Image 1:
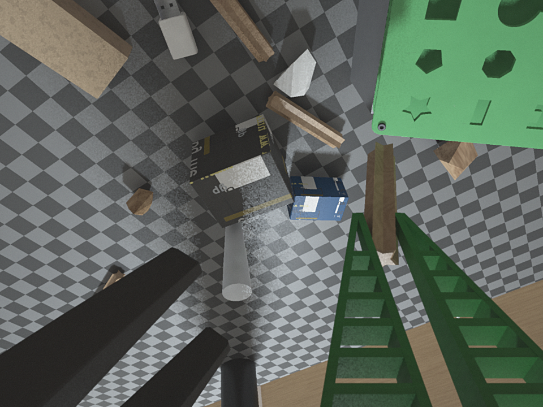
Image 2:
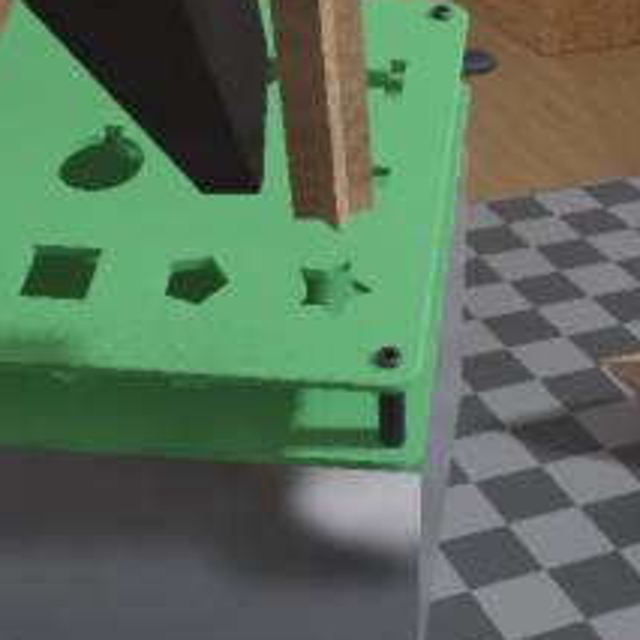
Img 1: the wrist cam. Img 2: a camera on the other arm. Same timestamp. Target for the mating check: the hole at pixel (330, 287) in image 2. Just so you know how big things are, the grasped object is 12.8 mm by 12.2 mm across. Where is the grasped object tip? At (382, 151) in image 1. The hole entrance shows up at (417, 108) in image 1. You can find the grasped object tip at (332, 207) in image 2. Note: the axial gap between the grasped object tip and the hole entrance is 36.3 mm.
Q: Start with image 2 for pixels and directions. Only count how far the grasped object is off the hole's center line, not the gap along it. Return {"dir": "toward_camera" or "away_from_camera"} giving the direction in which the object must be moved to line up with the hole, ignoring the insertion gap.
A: {"dir": "away_from_camera"}

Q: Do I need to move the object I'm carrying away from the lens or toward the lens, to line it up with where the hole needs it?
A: I need to move it away from the lens.
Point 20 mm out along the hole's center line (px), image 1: (420, 127)
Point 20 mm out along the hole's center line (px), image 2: (323, 207)
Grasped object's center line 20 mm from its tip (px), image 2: (323, 109)
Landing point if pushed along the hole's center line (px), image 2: (344, 360)
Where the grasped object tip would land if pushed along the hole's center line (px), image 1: (382, 113)

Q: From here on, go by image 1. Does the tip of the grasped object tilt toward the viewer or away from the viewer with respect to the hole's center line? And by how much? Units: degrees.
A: 0°
